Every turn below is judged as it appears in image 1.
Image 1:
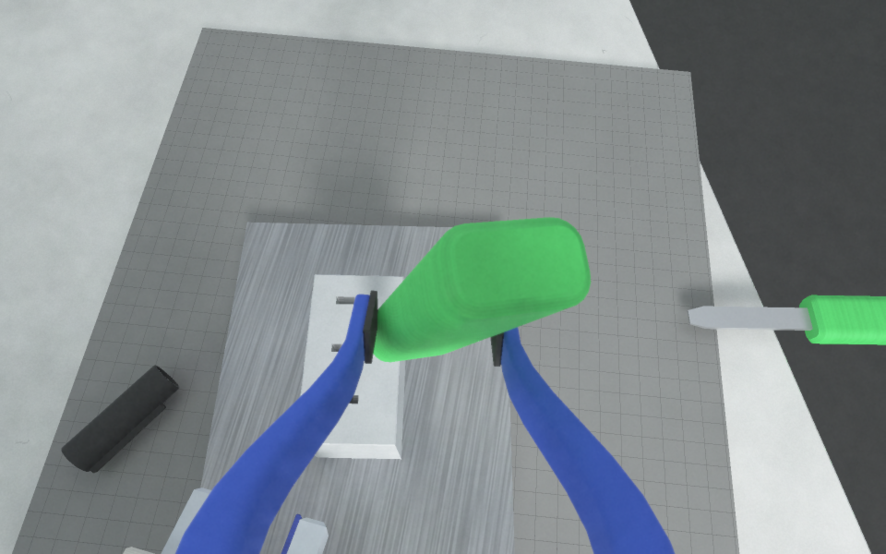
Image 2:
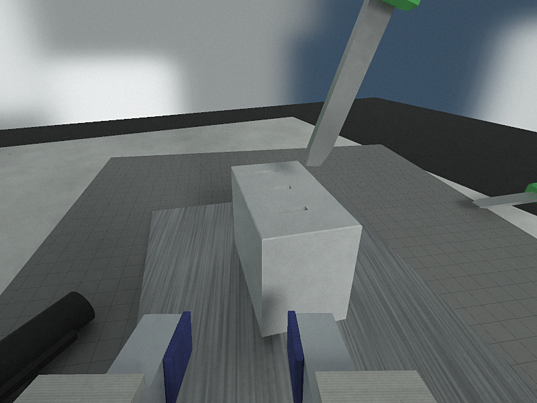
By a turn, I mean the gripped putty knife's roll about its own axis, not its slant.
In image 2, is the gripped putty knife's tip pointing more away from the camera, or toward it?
away
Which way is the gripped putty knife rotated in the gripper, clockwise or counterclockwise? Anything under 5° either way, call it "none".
counterclockwise
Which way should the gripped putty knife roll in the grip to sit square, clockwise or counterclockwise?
clockwise
